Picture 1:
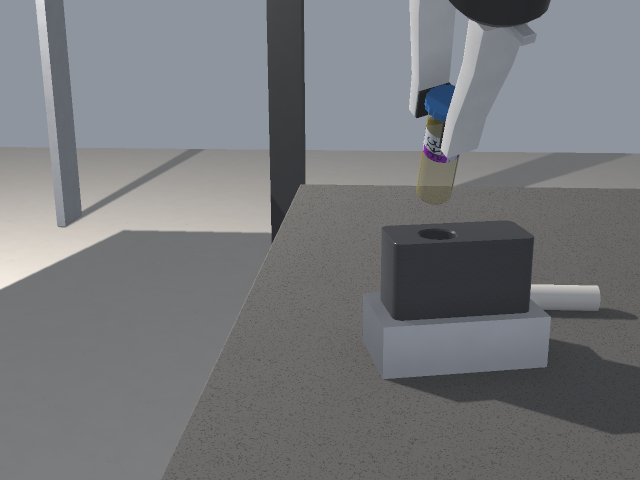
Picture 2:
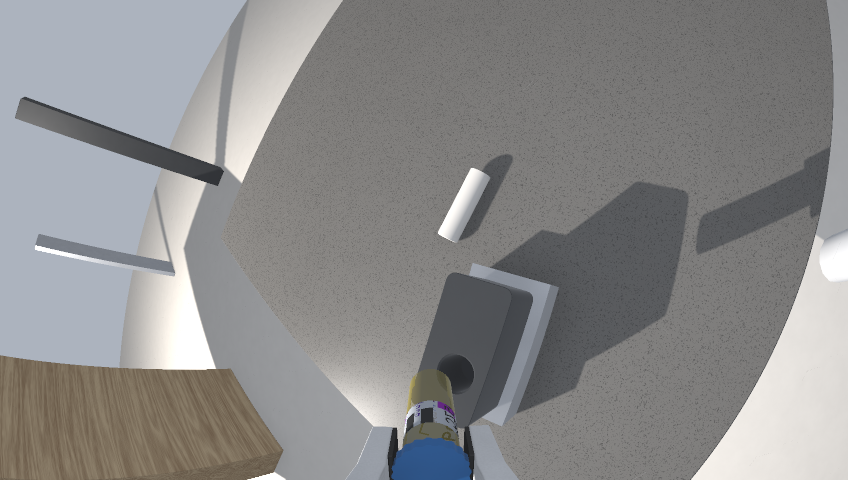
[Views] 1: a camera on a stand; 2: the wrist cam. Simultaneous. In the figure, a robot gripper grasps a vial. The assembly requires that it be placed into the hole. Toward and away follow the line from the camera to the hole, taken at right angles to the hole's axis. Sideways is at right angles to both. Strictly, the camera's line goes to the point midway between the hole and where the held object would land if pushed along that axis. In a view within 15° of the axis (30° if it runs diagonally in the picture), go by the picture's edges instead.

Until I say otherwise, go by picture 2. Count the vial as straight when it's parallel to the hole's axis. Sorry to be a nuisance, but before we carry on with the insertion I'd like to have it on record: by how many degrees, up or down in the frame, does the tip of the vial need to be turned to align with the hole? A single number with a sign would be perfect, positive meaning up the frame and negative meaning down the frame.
-24°
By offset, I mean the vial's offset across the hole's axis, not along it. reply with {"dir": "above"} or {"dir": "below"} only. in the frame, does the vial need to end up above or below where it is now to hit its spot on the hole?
{"dir": "above"}
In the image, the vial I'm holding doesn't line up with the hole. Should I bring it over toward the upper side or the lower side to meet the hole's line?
upper
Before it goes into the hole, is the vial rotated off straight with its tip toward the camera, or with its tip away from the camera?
It's rotated with its tip away from the camera.
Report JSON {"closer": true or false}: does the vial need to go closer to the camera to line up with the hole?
{"closer": true}
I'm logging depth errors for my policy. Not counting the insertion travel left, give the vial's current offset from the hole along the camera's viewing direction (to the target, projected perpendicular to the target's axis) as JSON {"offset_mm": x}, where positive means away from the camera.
{"offset_mm": 2.7}
